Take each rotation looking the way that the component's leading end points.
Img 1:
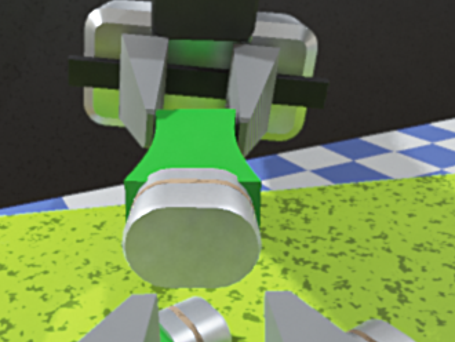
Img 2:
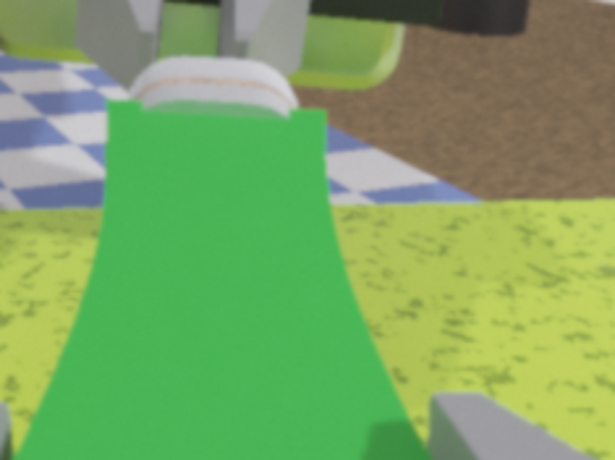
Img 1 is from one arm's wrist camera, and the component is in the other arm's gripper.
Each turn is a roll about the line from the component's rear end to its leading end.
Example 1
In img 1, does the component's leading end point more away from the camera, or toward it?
Toward
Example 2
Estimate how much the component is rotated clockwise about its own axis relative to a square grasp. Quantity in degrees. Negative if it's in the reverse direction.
6
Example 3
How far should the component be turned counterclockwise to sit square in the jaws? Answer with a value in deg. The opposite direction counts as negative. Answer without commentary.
6
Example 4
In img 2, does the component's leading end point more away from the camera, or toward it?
Away
